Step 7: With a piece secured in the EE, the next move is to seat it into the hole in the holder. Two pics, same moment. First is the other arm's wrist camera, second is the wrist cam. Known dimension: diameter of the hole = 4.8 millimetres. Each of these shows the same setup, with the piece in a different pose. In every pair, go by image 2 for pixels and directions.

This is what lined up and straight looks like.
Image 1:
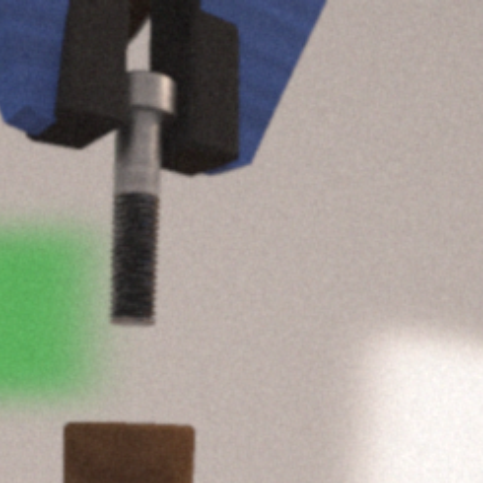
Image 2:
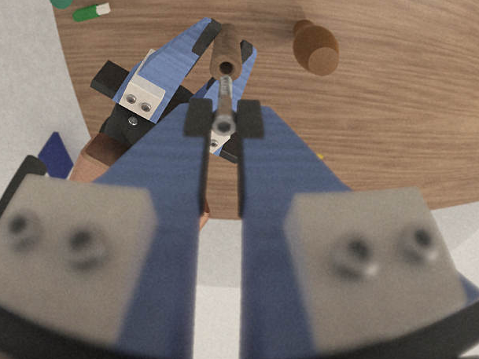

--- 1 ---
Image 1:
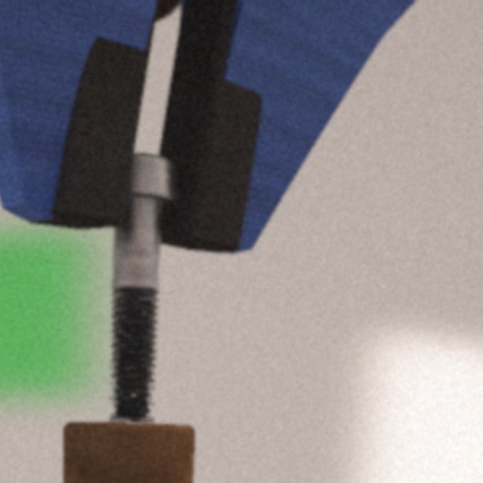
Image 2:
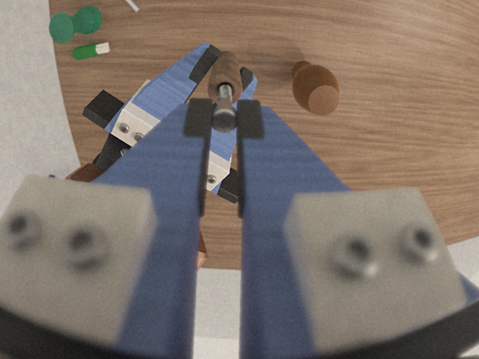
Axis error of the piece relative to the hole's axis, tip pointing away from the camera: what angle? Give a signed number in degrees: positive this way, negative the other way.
0
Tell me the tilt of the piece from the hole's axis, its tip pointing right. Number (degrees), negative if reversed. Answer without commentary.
0
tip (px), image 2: (225, 90)
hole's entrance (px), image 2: (224, 89)
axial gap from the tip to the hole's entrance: 0.2 mm

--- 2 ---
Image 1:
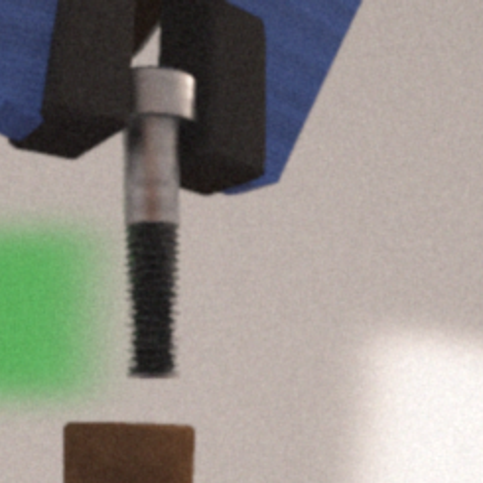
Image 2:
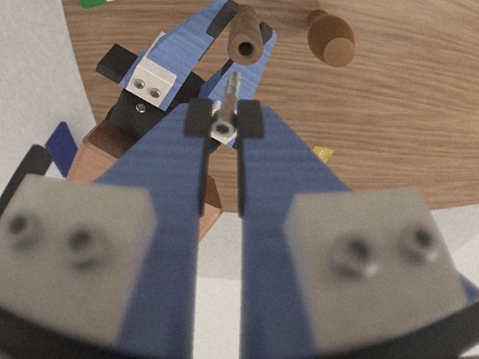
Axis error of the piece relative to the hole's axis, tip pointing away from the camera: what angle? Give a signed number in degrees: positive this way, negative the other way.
-5
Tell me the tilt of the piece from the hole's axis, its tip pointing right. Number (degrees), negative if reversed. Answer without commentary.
+6
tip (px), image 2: (235, 75)
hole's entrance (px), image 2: (245, 50)
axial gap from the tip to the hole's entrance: 3.6 mm

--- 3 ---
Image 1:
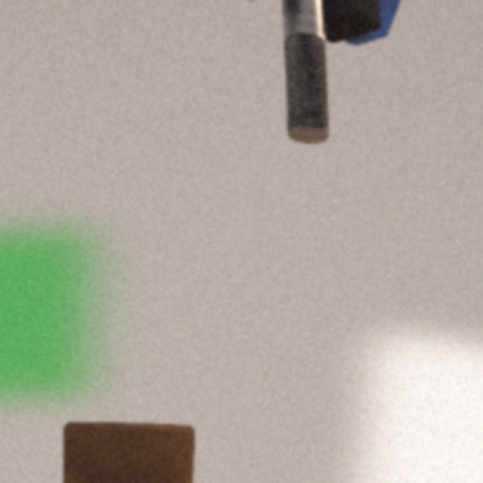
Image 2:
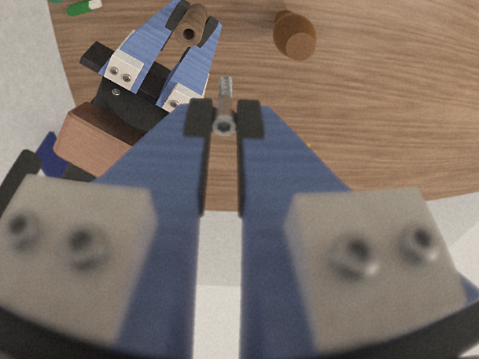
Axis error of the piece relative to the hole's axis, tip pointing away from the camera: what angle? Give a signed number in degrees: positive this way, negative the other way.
0
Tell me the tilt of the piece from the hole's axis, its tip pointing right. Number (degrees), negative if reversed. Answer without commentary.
+1
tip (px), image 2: (225, 80)
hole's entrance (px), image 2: (188, 34)
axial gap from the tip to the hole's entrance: 29.5 mm

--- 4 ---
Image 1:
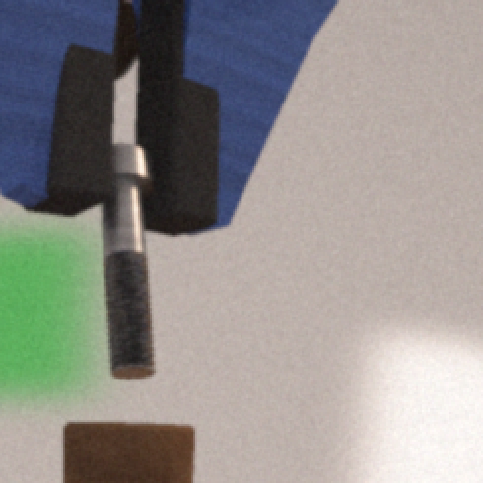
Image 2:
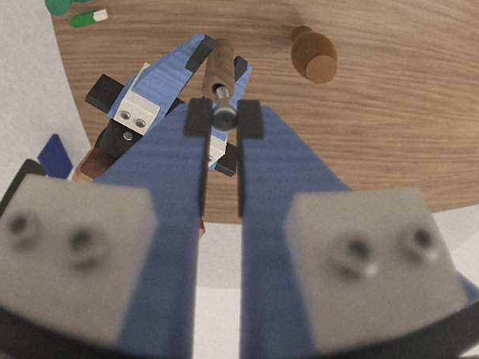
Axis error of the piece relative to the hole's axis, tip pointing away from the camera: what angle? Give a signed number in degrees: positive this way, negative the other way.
+14
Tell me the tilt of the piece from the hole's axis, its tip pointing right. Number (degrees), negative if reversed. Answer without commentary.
-2
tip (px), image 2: (221, 92)
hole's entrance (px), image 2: (218, 90)
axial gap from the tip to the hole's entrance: 4.3 mm
